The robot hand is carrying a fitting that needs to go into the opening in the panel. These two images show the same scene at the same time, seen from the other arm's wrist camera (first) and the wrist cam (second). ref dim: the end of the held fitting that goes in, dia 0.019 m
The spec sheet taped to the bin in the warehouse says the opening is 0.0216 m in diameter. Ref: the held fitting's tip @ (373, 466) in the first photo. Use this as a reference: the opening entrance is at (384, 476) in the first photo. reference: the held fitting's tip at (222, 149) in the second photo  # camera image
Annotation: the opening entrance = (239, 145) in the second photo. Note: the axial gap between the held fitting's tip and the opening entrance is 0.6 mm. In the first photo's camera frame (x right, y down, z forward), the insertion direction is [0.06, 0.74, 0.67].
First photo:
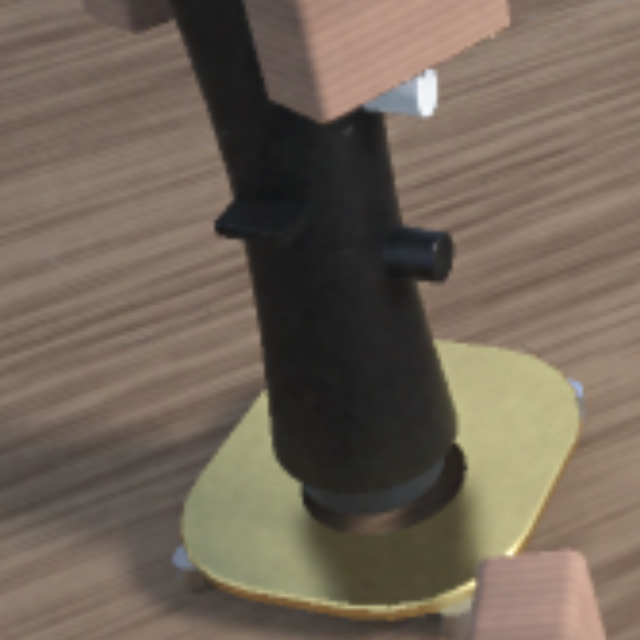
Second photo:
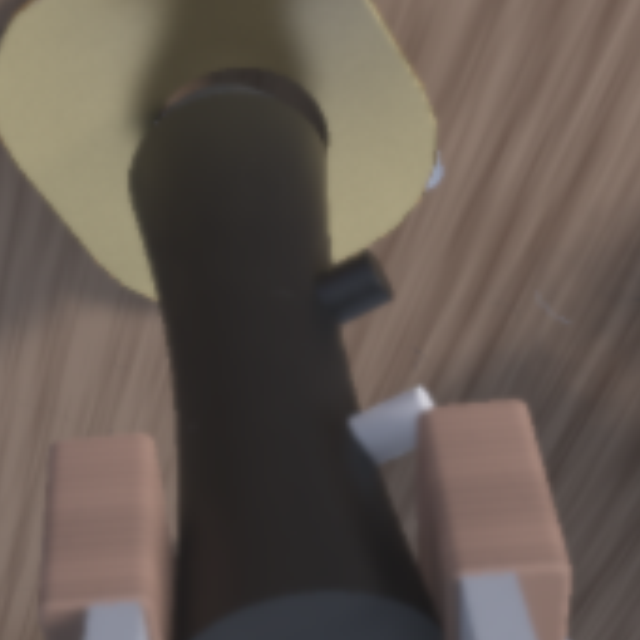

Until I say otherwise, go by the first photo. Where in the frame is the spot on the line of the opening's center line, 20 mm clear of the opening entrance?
(353, 353)

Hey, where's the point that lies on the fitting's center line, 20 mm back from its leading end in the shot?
(348, 346)

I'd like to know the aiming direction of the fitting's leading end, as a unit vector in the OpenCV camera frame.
[0.02, 0.72, 0.69]

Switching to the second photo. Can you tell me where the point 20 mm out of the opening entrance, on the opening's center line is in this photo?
(247, 244)

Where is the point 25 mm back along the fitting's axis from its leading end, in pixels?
(243, 275)

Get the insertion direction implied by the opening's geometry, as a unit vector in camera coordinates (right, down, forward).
[0.02, -0.67, 0.74]

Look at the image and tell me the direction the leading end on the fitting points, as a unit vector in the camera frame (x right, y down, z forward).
[-0.04, -0.66, 0.75]

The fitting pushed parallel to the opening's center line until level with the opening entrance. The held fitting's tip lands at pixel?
(222, 146)

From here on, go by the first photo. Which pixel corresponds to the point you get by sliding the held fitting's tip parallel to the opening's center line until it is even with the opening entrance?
(374, 469)

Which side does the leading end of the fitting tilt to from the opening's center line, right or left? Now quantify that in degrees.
1.8 degrees left

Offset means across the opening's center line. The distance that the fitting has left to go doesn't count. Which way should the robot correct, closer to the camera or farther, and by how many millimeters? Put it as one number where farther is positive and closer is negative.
-1.8 mm

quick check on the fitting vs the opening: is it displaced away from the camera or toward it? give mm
away from the camera, 1.8 mm

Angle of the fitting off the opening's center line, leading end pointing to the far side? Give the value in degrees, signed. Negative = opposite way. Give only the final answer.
2.6

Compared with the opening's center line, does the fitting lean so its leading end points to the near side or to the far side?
far side

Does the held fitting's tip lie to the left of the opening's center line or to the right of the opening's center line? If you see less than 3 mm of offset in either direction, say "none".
none

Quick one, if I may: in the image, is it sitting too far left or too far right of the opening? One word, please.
left

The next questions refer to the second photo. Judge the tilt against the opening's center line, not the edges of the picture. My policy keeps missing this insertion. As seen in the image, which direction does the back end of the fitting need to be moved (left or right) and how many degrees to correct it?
Left, 3.1 degrees

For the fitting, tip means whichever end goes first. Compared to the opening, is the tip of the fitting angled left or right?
Left.

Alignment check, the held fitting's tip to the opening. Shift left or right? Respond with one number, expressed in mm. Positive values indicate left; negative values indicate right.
-2.1
